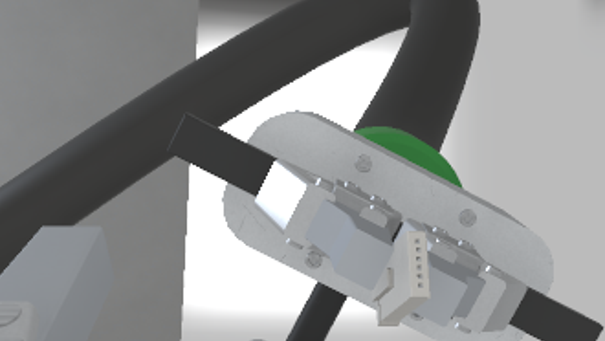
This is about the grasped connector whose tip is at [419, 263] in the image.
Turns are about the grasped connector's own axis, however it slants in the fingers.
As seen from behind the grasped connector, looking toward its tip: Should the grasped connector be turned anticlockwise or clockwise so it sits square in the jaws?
anticlockwise
